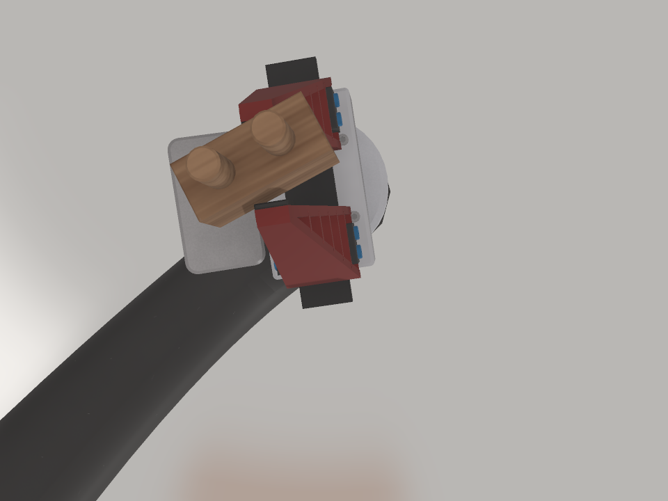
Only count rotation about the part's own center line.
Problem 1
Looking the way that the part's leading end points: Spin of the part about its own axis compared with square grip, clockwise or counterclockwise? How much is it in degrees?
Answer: Clockwise, 20°
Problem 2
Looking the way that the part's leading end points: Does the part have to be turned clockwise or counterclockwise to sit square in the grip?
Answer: Counterclockwise
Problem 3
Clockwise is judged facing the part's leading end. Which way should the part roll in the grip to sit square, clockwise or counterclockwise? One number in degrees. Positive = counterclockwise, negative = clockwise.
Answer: -20
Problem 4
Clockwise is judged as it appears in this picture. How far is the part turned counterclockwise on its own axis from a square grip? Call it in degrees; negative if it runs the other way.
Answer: 20
